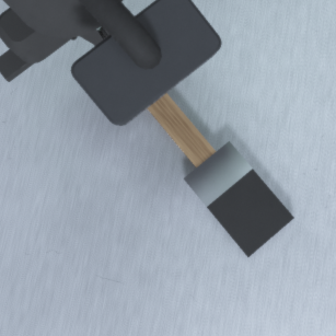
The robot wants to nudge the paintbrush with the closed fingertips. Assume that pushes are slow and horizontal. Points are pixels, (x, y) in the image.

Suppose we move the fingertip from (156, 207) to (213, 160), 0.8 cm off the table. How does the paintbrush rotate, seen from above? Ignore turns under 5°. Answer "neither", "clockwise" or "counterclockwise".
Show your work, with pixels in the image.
In the image, it goes mostly right.
The center of mass is at (209, 164).
The push's line passes through the center of mass.
Pushing right, through the center of mass, slides it with almost no turn.
Answer: neither
